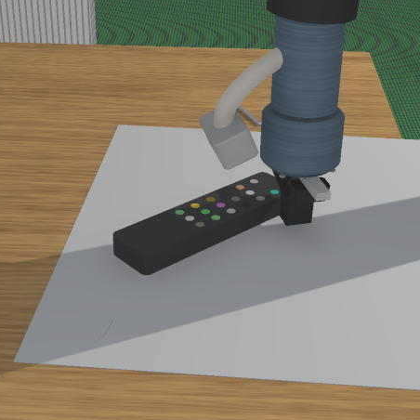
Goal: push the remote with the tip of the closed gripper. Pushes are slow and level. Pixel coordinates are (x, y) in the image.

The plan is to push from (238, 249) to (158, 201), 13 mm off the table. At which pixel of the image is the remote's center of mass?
(209, 219)

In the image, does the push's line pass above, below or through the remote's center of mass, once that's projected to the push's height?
Below it

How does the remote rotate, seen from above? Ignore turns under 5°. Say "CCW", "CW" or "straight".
CW
